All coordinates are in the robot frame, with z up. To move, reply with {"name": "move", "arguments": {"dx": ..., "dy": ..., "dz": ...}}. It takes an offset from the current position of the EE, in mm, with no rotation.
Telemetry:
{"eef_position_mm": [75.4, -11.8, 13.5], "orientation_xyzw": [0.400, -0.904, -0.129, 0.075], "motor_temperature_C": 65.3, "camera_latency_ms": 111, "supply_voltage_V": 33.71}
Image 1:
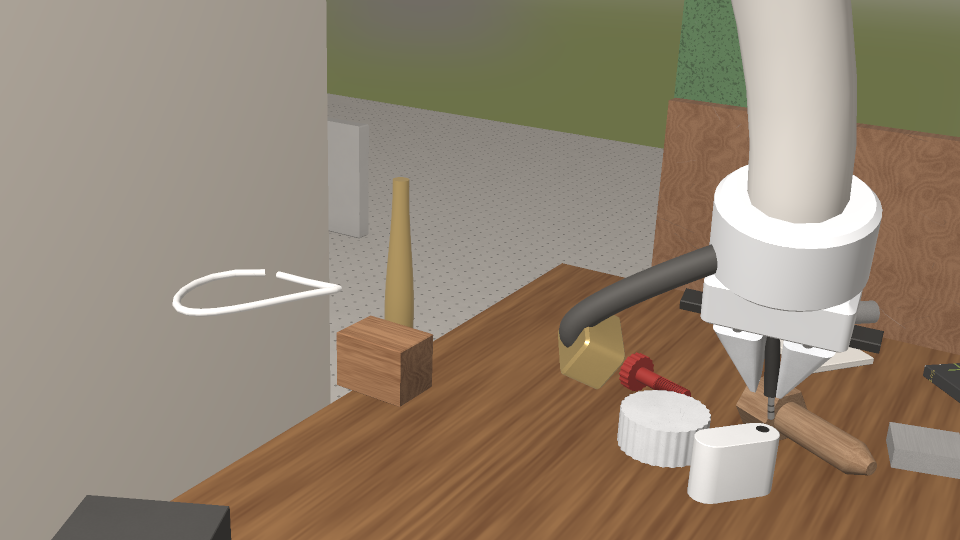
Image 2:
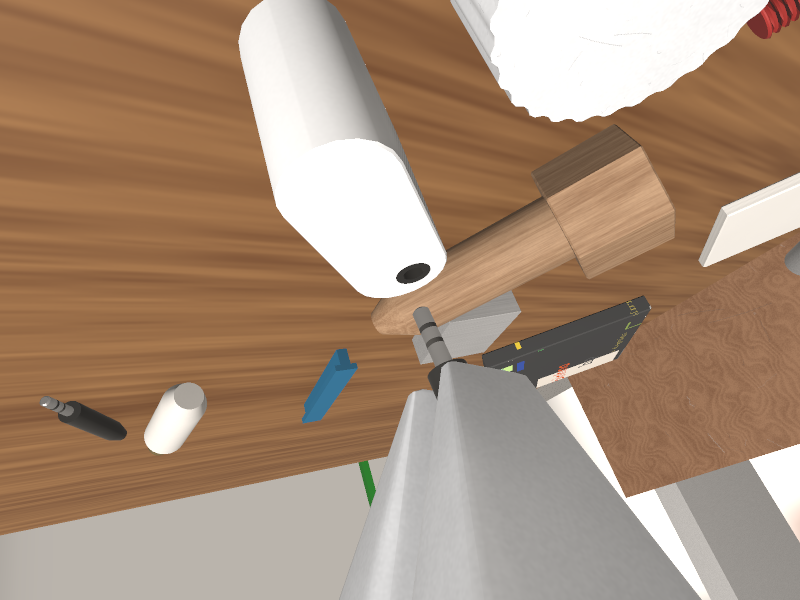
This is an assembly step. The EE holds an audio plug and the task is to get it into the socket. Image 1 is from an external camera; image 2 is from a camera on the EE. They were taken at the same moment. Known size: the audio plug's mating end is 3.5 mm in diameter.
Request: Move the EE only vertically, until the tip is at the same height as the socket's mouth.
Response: {"name": "move", "arguments": {"dx": 0.0, "dy": 0.0, "dz": -6.7}}
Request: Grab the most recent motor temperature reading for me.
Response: 65.3 C
